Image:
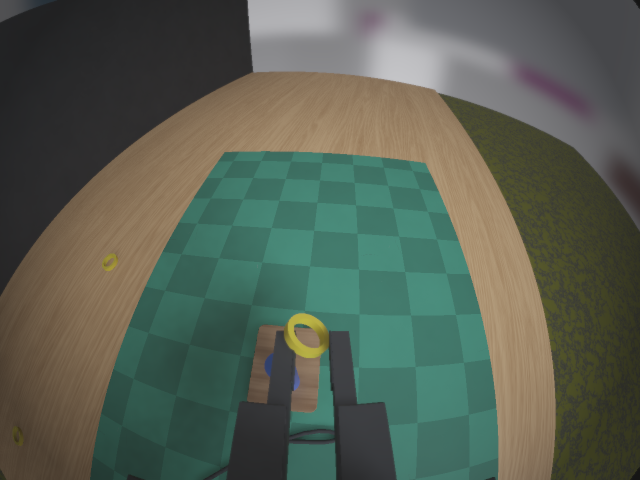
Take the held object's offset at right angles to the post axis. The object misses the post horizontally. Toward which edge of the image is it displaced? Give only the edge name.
right

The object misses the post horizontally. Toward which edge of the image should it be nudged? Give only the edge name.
left

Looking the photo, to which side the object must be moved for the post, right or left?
Left

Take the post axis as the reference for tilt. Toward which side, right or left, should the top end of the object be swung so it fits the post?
left

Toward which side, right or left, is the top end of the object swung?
right

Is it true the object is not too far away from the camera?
No

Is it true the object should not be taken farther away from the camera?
Yes
